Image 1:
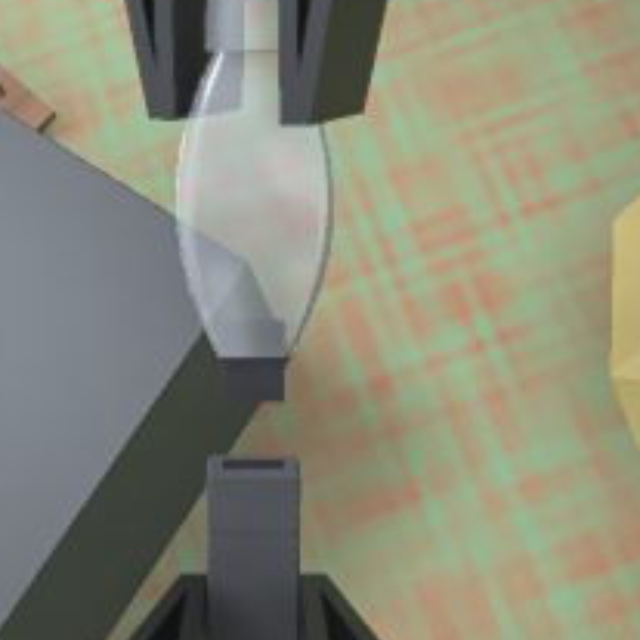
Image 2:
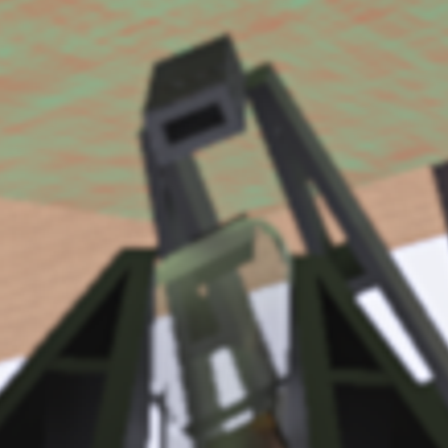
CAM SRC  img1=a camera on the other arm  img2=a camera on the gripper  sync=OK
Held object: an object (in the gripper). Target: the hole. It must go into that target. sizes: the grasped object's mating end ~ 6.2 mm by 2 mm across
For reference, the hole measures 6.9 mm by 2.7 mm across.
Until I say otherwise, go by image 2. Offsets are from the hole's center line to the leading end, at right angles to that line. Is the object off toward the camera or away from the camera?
away from the camera

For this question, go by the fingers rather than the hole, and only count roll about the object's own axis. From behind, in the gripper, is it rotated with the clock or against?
against

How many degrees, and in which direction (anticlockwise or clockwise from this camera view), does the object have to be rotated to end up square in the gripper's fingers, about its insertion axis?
29°, clockwise

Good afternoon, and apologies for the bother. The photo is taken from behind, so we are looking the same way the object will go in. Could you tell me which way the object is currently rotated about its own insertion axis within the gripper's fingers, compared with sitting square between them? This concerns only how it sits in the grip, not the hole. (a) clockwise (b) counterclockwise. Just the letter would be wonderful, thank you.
b

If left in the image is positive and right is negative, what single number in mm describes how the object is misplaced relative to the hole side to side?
-3.9 mm
